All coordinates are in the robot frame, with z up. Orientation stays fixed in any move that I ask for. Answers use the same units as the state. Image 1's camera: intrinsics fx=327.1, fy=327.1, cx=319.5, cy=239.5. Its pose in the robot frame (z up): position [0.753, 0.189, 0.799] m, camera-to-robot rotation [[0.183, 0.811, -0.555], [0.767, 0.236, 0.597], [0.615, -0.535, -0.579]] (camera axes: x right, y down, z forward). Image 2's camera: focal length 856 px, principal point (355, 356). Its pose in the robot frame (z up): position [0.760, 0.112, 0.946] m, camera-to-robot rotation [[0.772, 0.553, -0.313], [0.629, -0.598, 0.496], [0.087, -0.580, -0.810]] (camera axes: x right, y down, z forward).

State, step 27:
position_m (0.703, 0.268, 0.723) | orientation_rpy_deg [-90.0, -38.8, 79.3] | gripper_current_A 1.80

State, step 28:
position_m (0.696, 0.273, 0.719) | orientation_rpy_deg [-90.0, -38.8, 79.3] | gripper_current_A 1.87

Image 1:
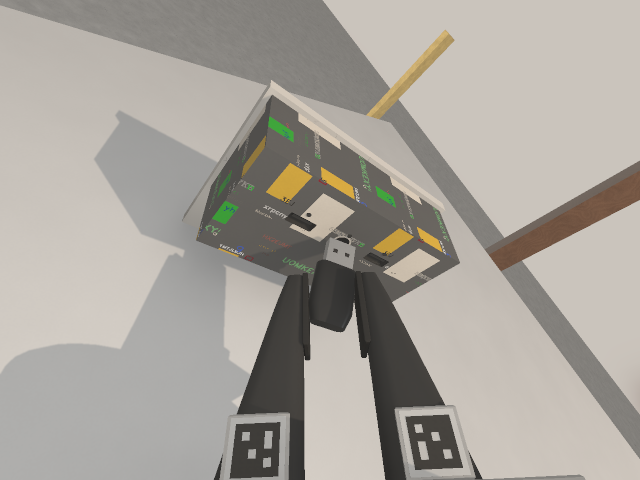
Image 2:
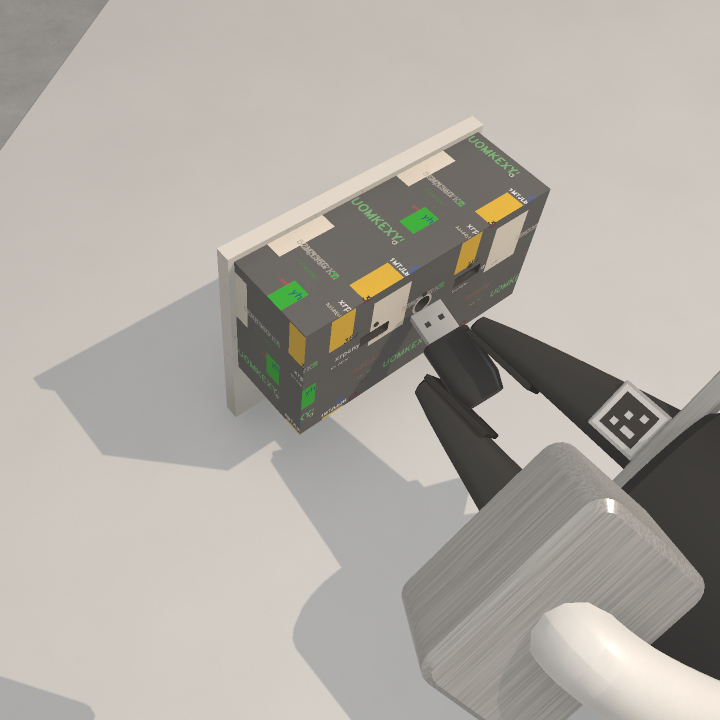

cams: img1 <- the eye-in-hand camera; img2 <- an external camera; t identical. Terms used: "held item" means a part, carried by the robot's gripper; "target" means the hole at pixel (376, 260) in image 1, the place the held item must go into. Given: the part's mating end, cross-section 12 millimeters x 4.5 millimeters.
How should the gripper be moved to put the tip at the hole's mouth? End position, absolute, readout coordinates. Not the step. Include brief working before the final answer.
Now at (0.696, 0.273, 0.719)
Move by (0.001, 0.024, -0.002)
x: 0.696 + 0.001 = 0.697
y: 0.273 + 0.024 = 0.297
z: 0.719 - 0.002 = 0.717
Final answer: (0.697, 0.297, 0.717)
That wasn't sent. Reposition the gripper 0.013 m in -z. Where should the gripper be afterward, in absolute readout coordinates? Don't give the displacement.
(0.696, 0.273, 0.706)
